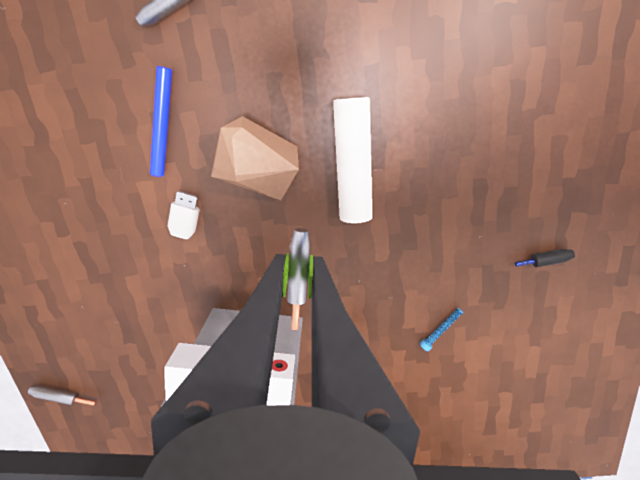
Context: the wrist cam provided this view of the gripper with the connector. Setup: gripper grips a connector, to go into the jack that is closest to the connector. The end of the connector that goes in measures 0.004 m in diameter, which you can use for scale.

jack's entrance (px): (279, 365)
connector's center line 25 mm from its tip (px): (297, 287)
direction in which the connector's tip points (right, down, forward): [-0.08, 0.94, 0.33]
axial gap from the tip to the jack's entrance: 24 mm
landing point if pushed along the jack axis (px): (290, 364)
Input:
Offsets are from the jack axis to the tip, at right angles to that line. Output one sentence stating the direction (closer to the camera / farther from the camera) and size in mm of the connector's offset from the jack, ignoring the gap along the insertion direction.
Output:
The connector is 1 mm farther from the camera.
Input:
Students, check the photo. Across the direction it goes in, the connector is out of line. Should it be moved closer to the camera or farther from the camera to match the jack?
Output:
Closer
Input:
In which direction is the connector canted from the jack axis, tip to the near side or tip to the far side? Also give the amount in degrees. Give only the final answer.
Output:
2 deg to the near side
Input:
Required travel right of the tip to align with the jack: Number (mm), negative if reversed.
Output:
-6
